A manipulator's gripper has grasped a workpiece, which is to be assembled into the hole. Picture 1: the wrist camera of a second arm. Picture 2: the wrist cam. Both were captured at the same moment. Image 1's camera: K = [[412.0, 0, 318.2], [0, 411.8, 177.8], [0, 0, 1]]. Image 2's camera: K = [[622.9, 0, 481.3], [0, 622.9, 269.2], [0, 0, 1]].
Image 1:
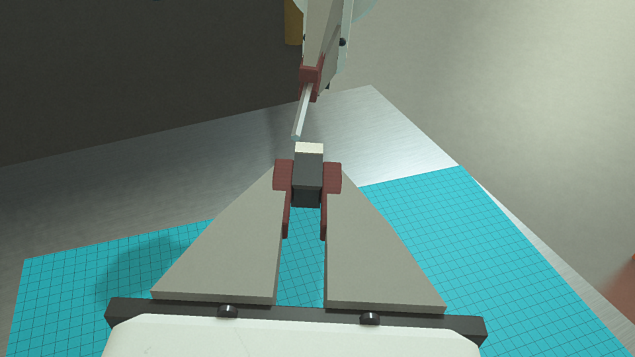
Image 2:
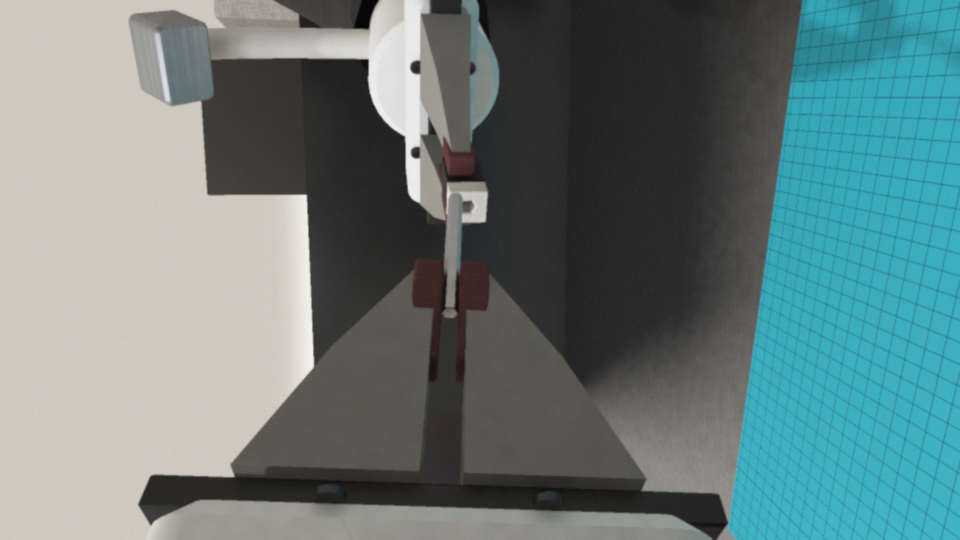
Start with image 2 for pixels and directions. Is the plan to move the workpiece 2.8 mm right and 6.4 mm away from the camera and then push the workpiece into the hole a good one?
No. Swing the workpiece's back end 8.8 degrees right and 4.3 degrees towards the camera, pivoting on its tip. Then make that move, and slide it straight in.
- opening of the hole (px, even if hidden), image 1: (308, 153)
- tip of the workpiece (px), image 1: (295, 138)
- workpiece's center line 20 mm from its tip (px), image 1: (303, 104)
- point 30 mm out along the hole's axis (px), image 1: (311, 109)
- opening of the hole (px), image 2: (467, 207)
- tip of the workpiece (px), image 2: (455, 197)
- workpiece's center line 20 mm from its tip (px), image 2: (453, 242)
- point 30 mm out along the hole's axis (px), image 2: (482, 267)
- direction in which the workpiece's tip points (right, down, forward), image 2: [0.00, -0.67, 0.74]
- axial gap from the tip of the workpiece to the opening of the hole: 3.8 mm
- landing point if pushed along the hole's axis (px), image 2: (454, 190)
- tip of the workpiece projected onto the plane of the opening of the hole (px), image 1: (294, 144)
